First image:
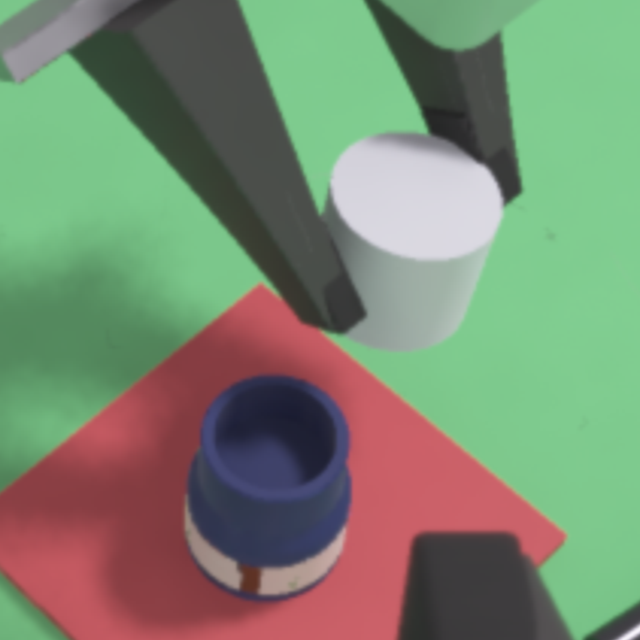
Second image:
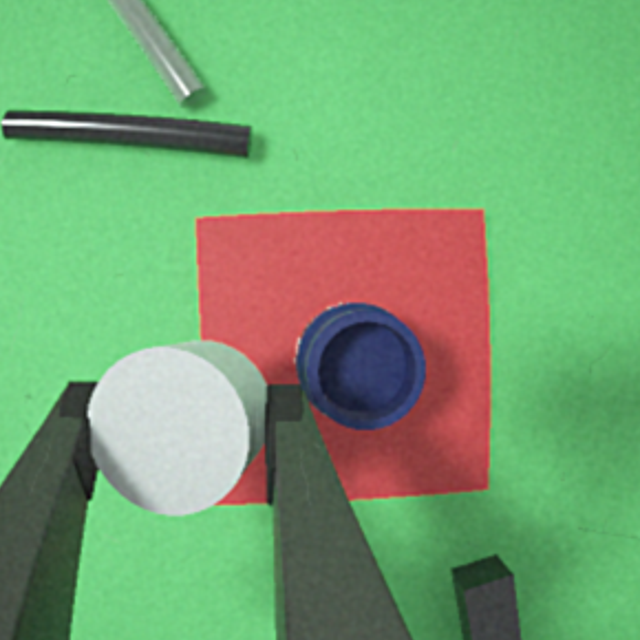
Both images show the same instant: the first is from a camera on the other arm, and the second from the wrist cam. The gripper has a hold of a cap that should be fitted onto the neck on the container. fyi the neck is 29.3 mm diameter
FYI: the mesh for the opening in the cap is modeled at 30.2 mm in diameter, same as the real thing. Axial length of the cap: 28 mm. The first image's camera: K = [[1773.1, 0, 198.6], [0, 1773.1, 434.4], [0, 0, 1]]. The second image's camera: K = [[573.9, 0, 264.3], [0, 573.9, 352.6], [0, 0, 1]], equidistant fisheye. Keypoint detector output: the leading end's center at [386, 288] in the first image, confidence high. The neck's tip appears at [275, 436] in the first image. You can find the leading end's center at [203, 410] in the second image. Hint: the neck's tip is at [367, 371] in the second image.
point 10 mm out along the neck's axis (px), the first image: [278, 409]
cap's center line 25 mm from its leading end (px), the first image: [413, 203]
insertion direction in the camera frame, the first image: [-0.02, 0.51, 0.86]
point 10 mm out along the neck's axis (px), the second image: [374, 376]
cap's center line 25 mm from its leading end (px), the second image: [168, 431]
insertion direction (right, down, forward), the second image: [0.04, -0.07, 1.00]
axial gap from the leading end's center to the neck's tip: 3.5 mm
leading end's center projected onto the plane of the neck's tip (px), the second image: [205, 407]
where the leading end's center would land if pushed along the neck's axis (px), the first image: [385, 298]
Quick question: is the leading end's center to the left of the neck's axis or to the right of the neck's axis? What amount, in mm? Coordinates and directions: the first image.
right, 17.2 mm
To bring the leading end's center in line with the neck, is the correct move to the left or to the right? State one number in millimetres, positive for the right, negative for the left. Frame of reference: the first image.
-17.2
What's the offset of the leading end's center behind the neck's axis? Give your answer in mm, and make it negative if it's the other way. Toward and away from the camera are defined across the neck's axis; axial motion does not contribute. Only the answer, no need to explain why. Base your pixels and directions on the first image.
+36.3
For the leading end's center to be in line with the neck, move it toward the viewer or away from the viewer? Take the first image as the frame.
toward
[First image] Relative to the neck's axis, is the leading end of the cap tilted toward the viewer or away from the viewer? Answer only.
toward
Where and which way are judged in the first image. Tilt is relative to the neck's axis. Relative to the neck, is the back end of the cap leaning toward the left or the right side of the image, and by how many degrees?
Toward the right side, 5 degrees
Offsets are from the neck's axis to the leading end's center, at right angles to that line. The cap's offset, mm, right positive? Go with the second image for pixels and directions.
-39.2 mm
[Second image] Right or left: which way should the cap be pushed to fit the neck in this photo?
It should be pushed to the right.
